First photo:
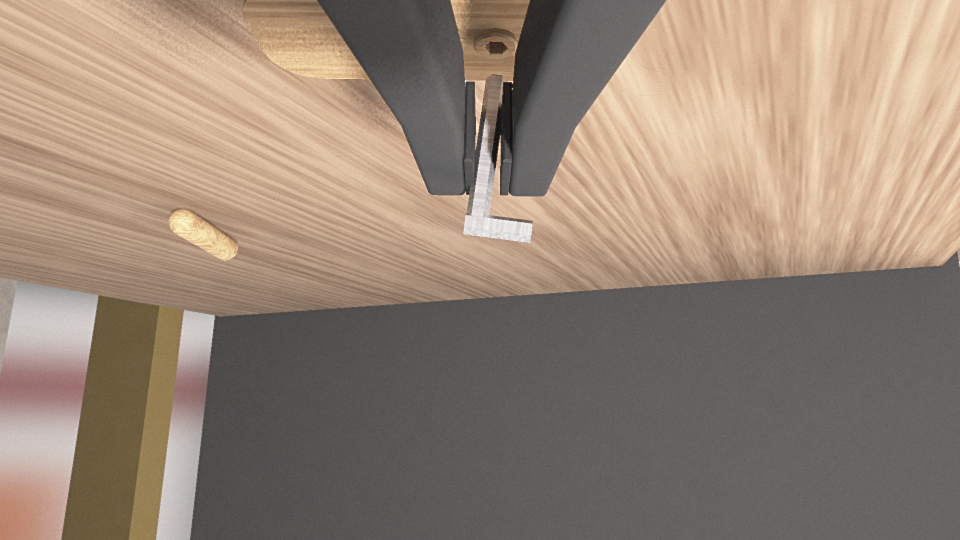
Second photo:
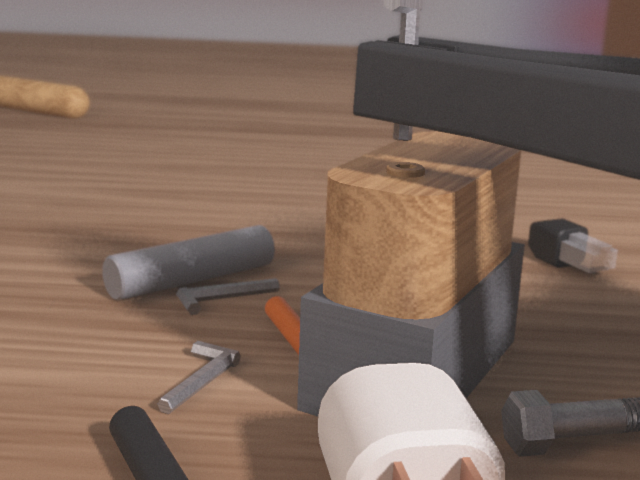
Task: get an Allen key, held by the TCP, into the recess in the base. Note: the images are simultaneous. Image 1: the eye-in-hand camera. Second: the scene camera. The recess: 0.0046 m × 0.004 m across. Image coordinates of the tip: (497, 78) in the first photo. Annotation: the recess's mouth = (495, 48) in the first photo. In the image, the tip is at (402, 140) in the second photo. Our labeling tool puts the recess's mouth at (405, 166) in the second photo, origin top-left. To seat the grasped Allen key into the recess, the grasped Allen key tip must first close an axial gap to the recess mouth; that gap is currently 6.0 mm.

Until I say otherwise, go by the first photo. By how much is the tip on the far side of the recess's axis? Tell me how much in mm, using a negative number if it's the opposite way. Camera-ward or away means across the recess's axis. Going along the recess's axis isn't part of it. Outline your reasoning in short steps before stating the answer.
The first photo: tip at (497, 78), recess at (495, 48)
The second photo: tip at (402, 140), recess at (405, 166)
Let g be the gap along the axis, d the offset away from the first photo's camera, and s the offset to the right in the first photo
s ≈ 0.4 mm
In the first photo it looks 5.7 mm out along the axis: 0.85 g + 0.53 d = 5.7
In the second photo it looks -1.2 mm across the axis (right is positive): -0.93 d - 0.37 s = -1.2
Solving: g = 6.0 mm, d = 1.1 mm
Answer: 1.1
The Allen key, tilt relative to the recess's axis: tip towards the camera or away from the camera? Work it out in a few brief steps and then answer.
If it were straight, the Allen key would be seen about 60° from end-on
It's seen about 63° from end-on
Its tail end leans 63 - 60 = 3° away from the camera, so its tip points towards the camera
Answer: Towards
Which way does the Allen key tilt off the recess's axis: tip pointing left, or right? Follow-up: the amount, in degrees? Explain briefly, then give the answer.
Tip at (497, 78)
30 mm back along its center line: (476, 223)
If it were straight, that would be at (495, 222)
The difference has a component of 19.0 px left
At about 5.26 px/mm, that's 19.0 / 5.26 = 3.6 mm
Its tail end leans asin(3.6 / 30) = 7° that way, so its tip points right
Answer: Right, 7°
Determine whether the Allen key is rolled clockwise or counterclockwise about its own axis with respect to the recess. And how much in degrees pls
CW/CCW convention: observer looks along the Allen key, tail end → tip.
0°
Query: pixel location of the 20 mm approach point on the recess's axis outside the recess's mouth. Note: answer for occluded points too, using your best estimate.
(494, 141)
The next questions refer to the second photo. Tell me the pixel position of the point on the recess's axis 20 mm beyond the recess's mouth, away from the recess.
(411, 79)
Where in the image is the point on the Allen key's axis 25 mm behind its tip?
(409, 27)
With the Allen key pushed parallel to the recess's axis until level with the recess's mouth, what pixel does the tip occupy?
(400, 165)
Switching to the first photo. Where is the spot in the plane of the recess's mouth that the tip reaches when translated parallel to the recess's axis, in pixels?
(497, 51)
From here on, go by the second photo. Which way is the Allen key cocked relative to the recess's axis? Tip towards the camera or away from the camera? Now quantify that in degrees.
Towards, 8°
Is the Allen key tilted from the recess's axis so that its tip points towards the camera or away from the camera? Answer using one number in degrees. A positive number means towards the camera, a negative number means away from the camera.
8
